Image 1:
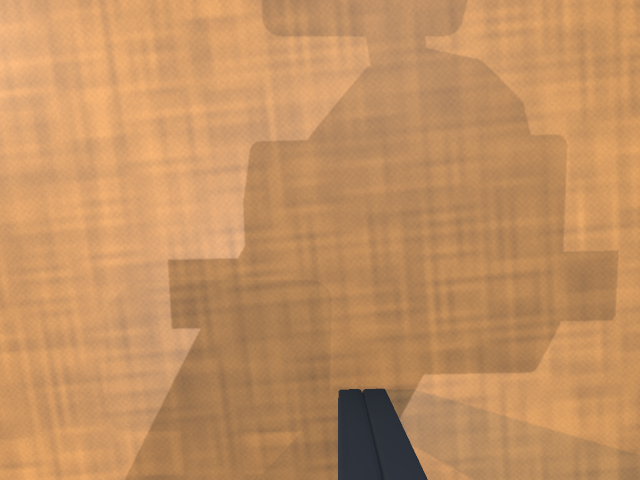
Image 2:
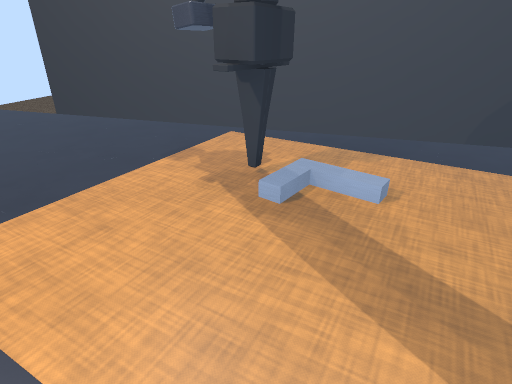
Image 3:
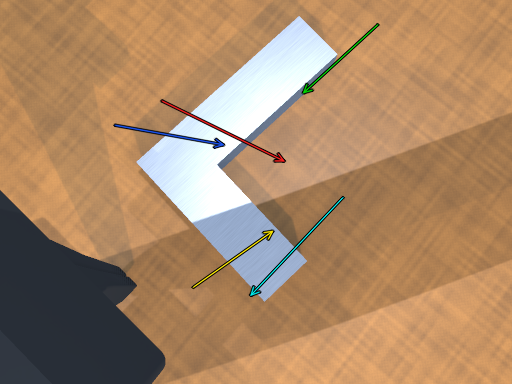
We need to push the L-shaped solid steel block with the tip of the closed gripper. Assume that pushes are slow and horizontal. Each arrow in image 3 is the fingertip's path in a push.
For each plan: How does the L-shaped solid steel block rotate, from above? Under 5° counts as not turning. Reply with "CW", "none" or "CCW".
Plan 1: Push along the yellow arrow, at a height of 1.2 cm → CCW
